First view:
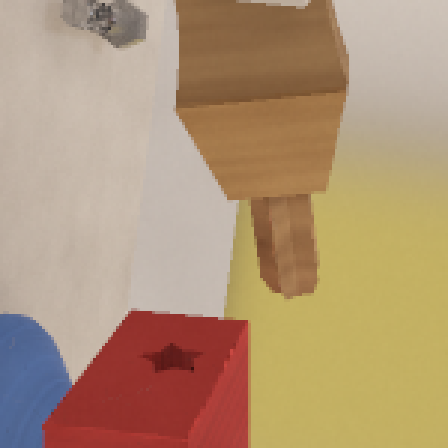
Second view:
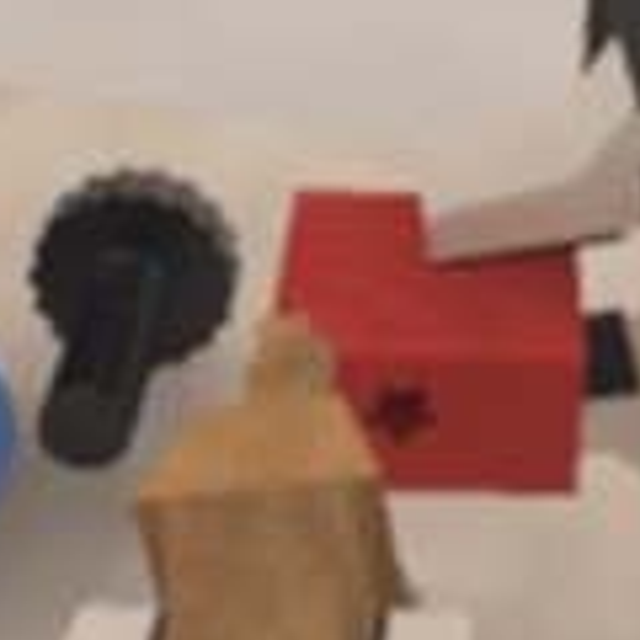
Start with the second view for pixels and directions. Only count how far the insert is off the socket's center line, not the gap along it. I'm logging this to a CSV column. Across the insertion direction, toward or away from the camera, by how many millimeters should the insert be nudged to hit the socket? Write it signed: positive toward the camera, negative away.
-14.5

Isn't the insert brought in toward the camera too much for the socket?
Yes

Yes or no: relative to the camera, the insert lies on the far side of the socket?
No

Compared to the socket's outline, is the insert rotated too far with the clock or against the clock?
against

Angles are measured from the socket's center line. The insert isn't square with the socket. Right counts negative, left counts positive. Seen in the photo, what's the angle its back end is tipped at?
-4°

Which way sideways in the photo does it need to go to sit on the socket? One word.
right

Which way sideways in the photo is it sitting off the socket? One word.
left

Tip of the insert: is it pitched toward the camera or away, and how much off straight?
Toward, 7°
